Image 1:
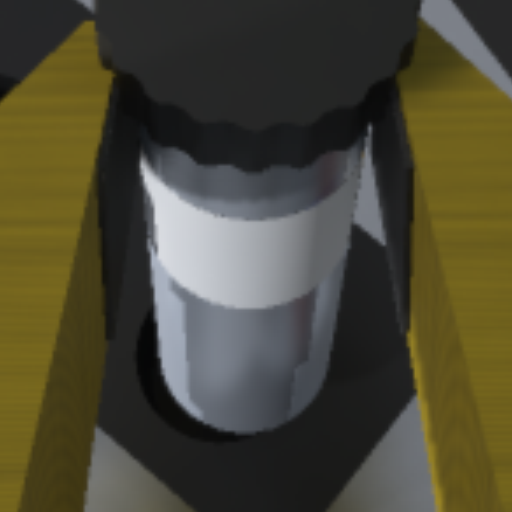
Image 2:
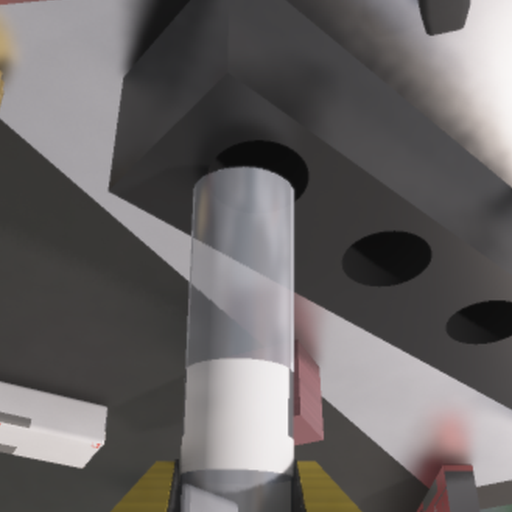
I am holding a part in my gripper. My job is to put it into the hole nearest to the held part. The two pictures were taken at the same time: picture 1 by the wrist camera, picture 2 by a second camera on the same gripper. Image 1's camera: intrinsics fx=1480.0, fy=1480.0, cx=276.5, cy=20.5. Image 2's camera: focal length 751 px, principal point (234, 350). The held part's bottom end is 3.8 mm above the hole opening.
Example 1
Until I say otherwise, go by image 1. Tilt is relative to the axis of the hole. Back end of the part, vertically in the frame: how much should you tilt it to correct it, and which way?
15°, down
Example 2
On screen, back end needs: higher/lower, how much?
Lower, 15°
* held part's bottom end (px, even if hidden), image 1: (244, 351)
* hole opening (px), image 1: (220, 354)
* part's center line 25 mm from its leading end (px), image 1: (247, 282)
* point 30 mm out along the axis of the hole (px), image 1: (216, 330)
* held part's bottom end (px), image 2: (243, 190)
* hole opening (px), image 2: (258, 179)
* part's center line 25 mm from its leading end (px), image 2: (241, 287)
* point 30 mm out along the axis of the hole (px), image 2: (259, 277)
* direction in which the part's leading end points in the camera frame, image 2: [0.02, -0.96, 0.30]
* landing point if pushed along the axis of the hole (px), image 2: (243, 178)
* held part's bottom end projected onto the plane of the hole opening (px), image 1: (244, 354)
